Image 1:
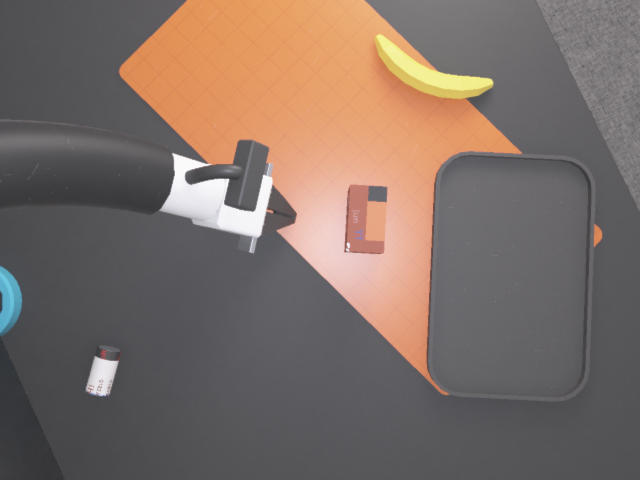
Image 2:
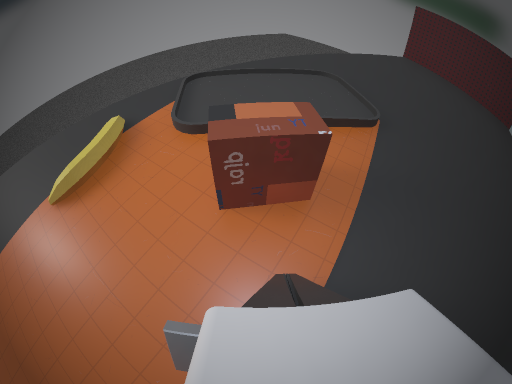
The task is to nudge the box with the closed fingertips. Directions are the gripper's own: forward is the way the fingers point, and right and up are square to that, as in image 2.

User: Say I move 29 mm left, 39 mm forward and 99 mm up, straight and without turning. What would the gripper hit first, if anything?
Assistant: The box
